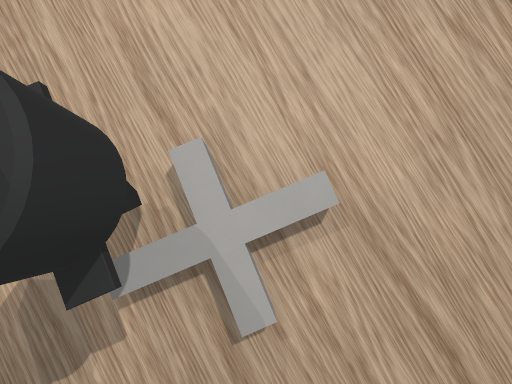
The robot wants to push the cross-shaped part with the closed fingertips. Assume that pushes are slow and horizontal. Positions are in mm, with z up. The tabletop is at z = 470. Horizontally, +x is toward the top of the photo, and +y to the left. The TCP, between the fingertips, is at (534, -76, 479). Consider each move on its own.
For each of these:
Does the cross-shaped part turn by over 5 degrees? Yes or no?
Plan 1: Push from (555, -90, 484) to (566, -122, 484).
Yes
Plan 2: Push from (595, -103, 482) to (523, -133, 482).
No
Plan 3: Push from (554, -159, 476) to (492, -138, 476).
Yes
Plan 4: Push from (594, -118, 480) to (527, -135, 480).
No
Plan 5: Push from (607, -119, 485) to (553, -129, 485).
No
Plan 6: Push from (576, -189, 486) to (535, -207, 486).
Yes
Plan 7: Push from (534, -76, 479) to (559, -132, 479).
Yes
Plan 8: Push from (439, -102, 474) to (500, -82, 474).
Yes
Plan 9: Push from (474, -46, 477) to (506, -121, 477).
No
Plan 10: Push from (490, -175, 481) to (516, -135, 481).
No
